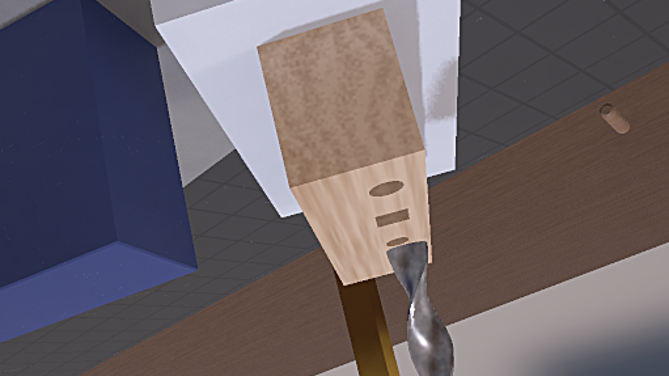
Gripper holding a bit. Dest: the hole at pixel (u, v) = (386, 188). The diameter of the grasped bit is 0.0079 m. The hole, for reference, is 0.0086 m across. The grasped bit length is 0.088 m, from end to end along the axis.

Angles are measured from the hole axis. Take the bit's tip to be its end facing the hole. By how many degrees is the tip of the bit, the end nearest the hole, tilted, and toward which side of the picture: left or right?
2° to the right
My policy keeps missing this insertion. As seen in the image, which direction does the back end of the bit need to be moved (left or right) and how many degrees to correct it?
Right, 2 degrees
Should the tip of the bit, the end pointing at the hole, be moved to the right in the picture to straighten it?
No
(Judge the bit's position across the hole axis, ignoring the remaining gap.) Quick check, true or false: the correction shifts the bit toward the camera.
False
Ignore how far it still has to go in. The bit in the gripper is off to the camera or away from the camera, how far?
To the camera, 32.8 mm.
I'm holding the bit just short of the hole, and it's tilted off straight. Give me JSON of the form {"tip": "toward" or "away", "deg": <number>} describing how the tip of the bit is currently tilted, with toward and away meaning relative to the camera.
{"tip": "away", "deg": 4}
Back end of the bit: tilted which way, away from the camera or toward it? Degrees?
Toward the camera, 4°
